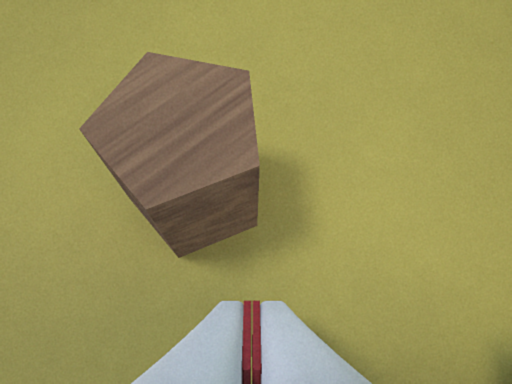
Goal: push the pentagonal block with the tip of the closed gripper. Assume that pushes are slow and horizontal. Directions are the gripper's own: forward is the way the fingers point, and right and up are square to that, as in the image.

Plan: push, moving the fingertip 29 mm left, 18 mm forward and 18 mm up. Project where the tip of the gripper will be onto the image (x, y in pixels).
(138, 204)

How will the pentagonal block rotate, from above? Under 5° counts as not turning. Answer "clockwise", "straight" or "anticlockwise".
clockwise
